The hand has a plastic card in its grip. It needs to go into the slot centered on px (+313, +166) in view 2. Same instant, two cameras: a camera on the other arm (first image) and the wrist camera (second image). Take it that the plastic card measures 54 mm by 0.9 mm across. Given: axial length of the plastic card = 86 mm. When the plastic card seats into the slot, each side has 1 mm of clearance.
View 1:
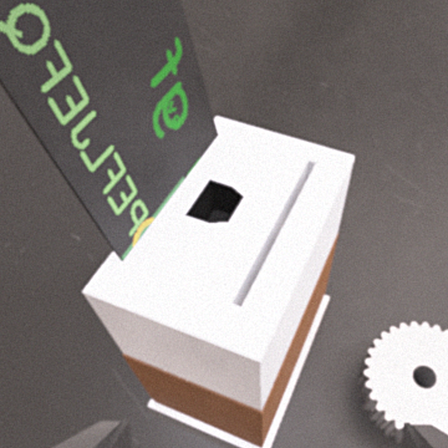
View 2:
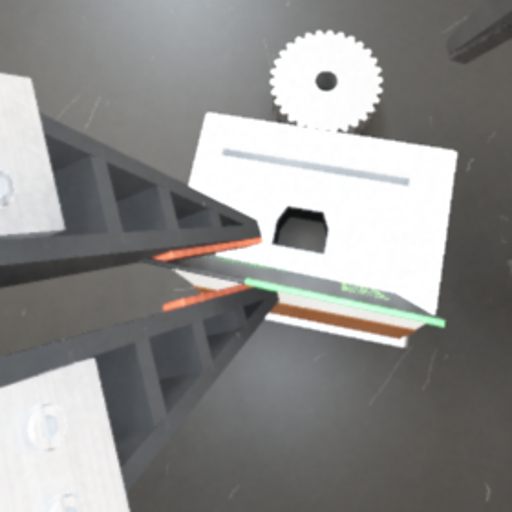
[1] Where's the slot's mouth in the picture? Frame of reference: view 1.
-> (278, 223)
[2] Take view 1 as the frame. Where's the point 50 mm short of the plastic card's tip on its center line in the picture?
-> (93, 2)
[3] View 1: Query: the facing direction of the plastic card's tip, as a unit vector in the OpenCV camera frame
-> [0.14, 0.59, 0.80]
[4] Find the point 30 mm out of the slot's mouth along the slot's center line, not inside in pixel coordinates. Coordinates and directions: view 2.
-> (312, 127)
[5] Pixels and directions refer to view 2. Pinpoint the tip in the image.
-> (297, 273)
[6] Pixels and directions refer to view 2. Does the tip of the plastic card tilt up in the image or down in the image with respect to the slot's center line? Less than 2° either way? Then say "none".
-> up
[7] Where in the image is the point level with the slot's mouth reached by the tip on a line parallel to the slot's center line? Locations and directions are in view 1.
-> (175, 193)
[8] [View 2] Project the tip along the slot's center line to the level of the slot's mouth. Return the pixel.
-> (297, 273)
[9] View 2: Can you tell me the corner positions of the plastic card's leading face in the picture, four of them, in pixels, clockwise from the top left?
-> (209, 253), (390, 291), (389, 294), (208, 256)
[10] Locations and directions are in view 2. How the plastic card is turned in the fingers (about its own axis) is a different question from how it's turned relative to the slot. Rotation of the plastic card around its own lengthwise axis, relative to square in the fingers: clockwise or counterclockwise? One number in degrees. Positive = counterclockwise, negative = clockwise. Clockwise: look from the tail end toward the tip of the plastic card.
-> -27
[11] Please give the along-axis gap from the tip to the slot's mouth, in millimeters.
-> 0.3 mm
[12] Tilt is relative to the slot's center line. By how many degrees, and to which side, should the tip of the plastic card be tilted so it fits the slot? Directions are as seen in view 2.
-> 2° to the left
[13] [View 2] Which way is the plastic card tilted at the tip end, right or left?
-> Right
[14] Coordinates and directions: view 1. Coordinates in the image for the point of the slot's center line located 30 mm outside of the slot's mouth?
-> (282, 134)
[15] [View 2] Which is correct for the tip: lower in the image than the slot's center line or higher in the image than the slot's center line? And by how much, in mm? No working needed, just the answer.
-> lower, 31.3 mm
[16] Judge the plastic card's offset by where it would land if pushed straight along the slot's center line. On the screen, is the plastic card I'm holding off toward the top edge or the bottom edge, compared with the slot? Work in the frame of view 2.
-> bottom
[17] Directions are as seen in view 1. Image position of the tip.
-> (175, 192)
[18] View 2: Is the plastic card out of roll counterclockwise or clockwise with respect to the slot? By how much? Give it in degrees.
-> clockwise, 1°
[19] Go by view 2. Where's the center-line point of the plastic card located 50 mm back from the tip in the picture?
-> (280, 277)
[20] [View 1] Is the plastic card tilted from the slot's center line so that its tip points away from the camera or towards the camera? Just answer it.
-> towards
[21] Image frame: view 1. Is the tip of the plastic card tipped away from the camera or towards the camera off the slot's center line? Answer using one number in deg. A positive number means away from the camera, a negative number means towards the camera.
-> -5
